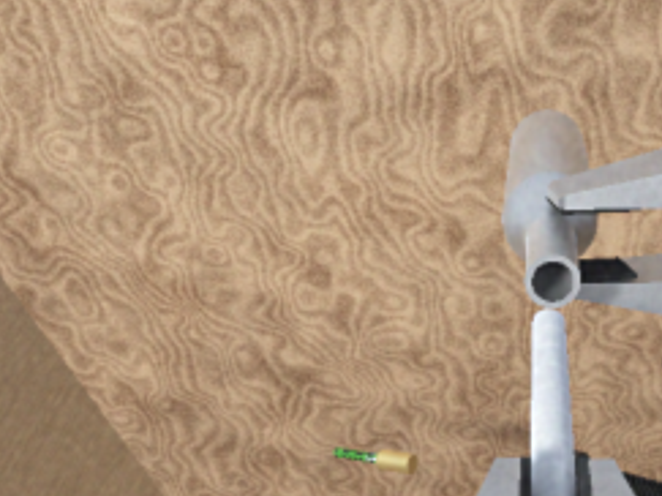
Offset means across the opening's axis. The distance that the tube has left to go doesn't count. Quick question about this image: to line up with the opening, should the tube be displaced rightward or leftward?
It should be displaced rightward.
